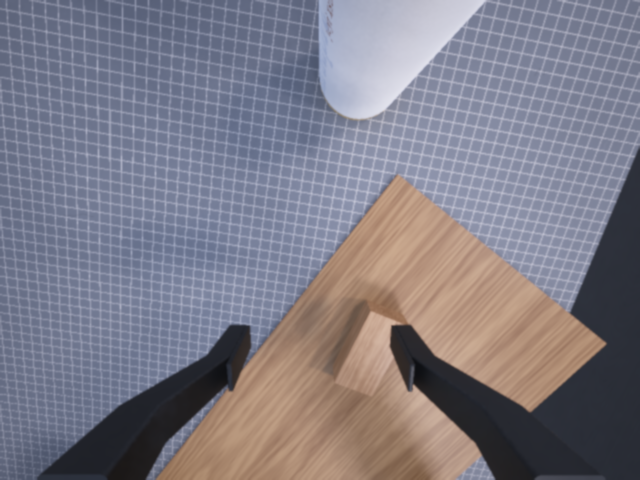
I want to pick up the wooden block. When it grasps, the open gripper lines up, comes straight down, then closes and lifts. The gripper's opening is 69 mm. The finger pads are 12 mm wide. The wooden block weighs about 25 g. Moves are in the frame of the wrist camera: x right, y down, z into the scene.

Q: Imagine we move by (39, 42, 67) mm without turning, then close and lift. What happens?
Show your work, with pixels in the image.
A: Open fingertips: (326, 359) and (418, 359)
Their height above the table: 22 mm
Way in: clear.
Between the pads: nothing. They close 3 mm short of it.
Answer: The fingers miss it, and close on air.
